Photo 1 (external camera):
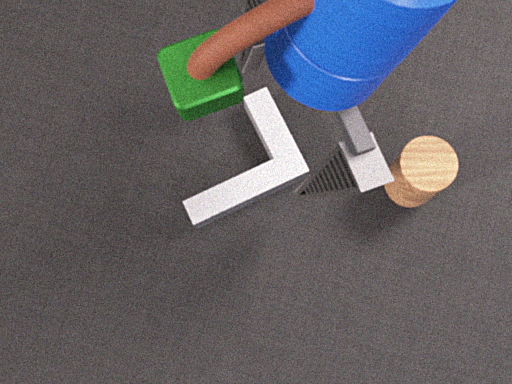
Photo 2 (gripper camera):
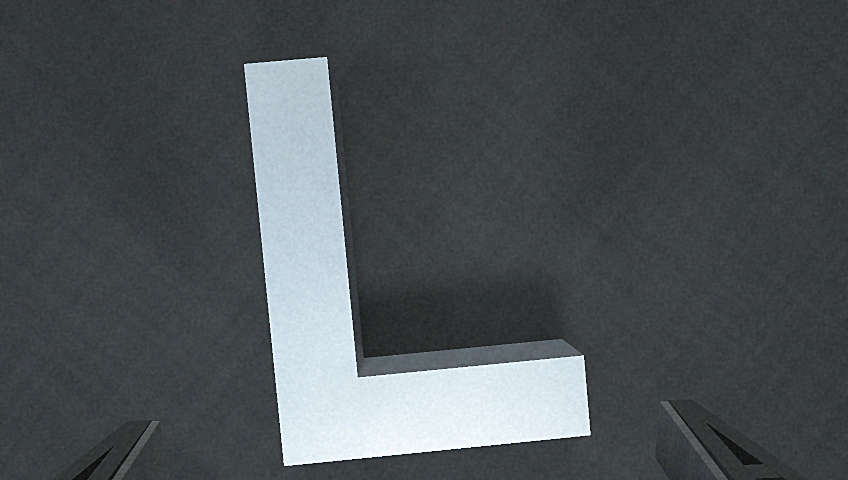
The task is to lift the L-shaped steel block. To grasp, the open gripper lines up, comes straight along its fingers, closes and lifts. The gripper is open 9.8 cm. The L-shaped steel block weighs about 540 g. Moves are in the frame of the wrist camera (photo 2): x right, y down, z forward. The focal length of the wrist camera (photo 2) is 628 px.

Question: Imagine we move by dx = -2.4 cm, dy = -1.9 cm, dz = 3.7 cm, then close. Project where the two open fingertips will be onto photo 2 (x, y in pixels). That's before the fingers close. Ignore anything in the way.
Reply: (129, 327) and (510, 314)

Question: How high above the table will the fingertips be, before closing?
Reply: 1.4 cm

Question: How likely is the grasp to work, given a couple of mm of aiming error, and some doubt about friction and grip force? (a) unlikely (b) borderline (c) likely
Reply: b
